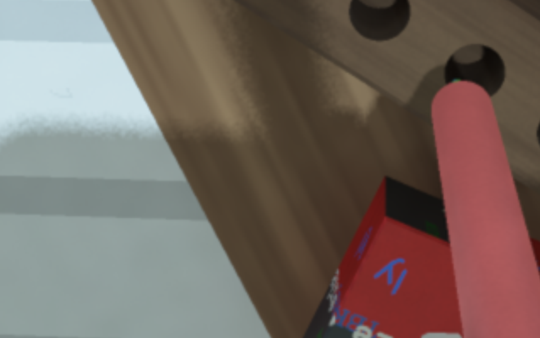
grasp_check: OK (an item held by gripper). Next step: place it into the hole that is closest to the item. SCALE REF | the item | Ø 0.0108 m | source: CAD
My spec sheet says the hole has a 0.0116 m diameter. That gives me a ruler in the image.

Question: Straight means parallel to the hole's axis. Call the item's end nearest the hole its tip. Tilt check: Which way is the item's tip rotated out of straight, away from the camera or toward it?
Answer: The tip is rotated 2° toward the camera.
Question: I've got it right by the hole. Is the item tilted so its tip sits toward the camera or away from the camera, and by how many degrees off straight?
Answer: Tip toward the camera, 2°
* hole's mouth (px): (474, 73)
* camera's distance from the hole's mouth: 22.3 cm
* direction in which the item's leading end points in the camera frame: [0.05, -0.38, 0.93]
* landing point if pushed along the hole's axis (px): (455, 78)
